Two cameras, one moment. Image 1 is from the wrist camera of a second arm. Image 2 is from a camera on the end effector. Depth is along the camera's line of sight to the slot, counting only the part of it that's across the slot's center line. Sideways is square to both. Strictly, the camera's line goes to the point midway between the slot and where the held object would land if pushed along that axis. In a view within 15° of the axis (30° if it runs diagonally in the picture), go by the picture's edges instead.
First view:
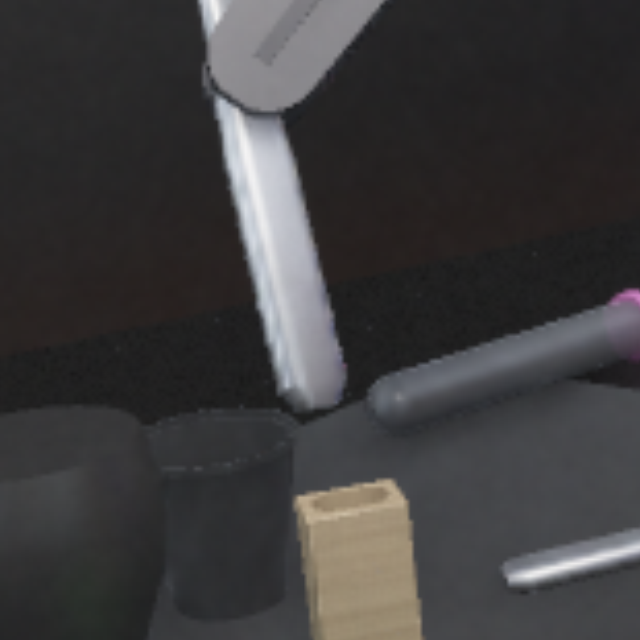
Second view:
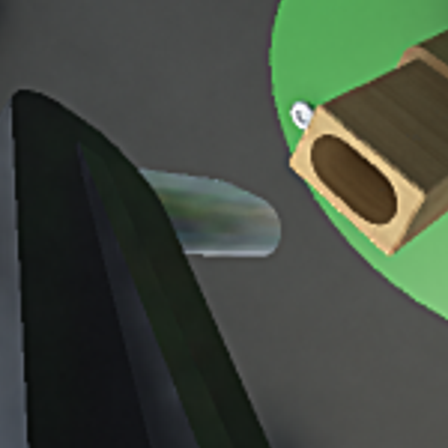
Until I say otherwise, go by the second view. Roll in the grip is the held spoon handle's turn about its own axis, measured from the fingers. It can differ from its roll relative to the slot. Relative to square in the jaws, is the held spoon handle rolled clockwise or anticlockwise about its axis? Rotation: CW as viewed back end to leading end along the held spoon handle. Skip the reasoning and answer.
Anticlockwise
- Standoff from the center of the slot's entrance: 19 mm
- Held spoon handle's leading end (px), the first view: (318, 407)
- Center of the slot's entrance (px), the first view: (350, 498)
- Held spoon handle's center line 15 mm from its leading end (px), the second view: (203, 213)
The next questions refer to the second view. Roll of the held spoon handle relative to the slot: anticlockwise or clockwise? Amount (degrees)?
Anticlockwise, 23°
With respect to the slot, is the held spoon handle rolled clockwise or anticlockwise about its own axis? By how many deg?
Anticlockwise, 23°
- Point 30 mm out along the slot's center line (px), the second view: (242, 246)
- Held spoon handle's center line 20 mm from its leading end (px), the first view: (290, 290)
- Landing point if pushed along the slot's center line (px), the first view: (331, 512)
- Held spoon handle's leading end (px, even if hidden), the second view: (249, 217)
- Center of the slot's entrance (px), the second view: (352, 178)
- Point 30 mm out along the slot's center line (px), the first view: (330, 331)
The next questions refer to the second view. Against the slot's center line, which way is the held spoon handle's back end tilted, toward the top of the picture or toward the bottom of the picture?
Up
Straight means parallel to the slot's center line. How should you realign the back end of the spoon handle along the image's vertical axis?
Tilt it down
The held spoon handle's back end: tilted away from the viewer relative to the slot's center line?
No
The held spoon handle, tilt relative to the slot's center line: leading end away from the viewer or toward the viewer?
Away
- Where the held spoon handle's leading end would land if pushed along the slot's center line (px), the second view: (315, 179)
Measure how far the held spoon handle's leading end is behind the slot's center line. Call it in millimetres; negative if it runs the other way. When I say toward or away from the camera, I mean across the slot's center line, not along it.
6
